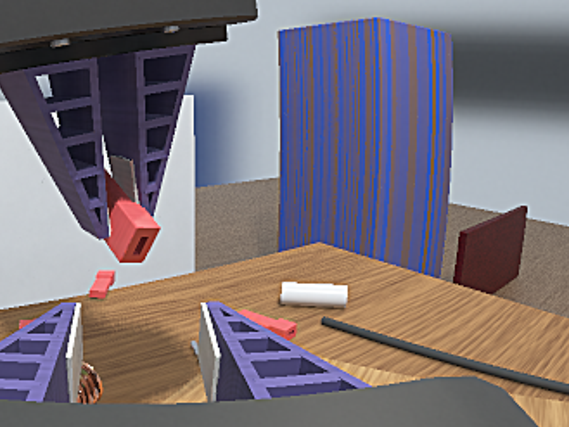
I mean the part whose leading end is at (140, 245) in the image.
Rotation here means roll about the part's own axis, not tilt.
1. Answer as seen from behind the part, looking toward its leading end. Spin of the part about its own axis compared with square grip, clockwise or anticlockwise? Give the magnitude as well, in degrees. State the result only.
anticlockwise, 21°

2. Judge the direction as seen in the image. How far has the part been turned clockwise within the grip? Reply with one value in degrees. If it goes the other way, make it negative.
21

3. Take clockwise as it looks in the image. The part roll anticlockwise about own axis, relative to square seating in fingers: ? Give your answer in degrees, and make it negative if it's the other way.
-21
